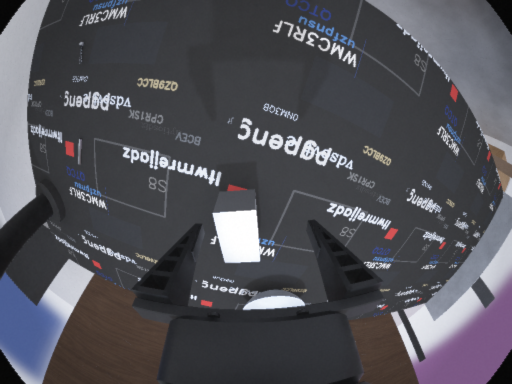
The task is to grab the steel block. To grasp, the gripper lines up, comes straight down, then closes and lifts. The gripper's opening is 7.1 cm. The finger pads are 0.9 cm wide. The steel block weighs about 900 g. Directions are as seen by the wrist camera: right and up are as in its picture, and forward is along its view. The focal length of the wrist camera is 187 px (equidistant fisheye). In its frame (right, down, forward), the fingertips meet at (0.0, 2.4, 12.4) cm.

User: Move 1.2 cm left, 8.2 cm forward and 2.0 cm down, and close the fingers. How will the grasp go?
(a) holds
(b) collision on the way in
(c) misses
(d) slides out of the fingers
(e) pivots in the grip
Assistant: a
